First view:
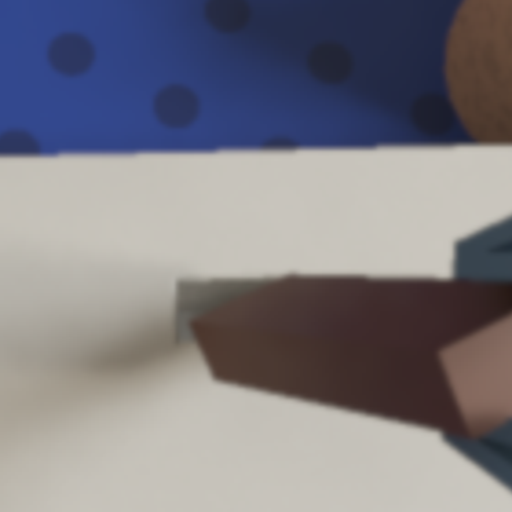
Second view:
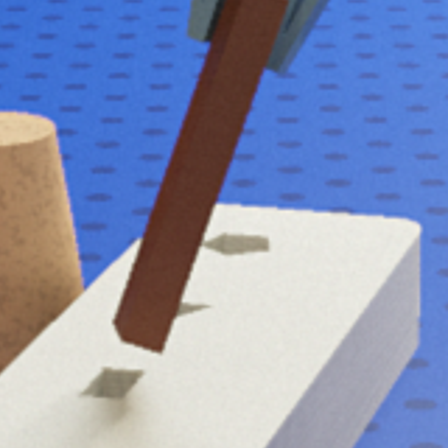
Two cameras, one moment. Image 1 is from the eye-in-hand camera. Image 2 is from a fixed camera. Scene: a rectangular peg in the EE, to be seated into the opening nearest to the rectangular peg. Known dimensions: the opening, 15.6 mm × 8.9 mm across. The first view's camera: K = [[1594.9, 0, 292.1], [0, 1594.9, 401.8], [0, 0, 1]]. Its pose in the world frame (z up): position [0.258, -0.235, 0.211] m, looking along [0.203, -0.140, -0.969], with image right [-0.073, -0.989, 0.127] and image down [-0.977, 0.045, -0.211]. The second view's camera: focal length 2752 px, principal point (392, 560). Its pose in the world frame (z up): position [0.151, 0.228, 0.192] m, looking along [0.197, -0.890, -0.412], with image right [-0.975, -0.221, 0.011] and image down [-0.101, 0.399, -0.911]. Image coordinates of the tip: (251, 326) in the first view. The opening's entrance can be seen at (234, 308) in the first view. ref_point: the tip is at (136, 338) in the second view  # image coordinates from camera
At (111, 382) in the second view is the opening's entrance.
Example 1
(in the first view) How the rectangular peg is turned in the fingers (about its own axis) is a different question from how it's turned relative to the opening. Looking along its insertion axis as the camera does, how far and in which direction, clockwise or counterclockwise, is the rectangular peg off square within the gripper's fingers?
It's 28° counterclockwise off square in the fingers.
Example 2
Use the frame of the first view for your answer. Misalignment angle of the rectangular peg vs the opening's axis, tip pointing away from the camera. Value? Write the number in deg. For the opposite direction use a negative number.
11
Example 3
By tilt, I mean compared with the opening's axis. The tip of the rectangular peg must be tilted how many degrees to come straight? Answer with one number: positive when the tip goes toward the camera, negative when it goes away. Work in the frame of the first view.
+11°
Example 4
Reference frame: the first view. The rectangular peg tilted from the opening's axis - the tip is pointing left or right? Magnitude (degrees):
19 degrees left
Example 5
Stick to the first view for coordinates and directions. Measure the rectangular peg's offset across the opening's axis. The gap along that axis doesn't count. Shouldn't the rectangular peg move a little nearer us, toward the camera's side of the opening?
No
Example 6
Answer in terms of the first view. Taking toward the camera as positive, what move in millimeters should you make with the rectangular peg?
-4.3 mm
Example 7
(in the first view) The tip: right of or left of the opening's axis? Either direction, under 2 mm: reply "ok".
right
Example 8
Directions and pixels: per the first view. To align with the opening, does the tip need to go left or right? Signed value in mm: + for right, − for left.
-3.0
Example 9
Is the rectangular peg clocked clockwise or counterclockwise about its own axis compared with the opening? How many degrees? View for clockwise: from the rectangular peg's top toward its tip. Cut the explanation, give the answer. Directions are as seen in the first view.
24 degrees counterclockwise
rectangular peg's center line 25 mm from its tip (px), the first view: (323, 335)
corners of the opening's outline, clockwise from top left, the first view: (175, 279), (287, 275), (292, 337), (179, 341)
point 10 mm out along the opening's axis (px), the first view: (241, 287)
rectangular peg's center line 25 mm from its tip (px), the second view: (178, 220)
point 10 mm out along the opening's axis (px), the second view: (109, 335)
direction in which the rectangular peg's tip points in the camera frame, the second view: [-0.35, 0.91, 0.24]
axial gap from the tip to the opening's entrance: 9.3 mm
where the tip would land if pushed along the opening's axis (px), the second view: (137, 383)
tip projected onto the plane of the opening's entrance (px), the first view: (244, 344)
